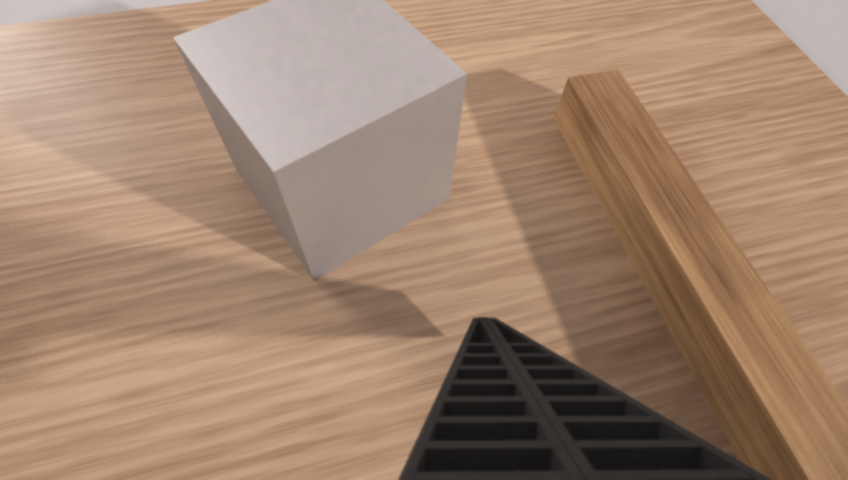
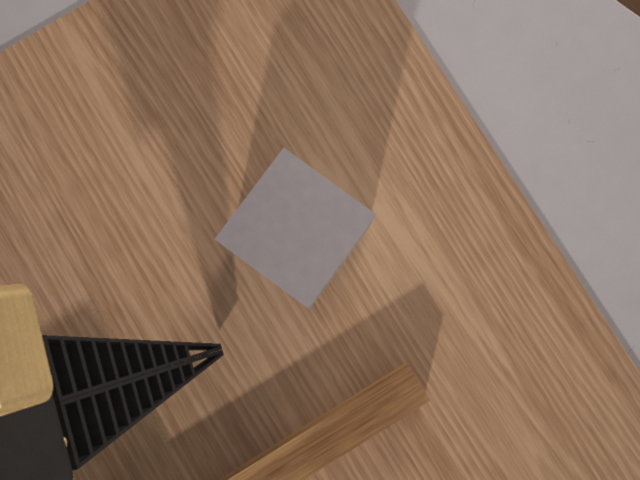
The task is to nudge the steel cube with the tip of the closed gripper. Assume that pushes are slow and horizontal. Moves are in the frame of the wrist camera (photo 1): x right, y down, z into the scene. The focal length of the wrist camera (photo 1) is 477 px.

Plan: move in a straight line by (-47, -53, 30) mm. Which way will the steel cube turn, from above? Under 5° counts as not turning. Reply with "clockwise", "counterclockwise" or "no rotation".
no rotation

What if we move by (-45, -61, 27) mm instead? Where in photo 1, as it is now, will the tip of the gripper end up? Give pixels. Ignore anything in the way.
(351, 152)
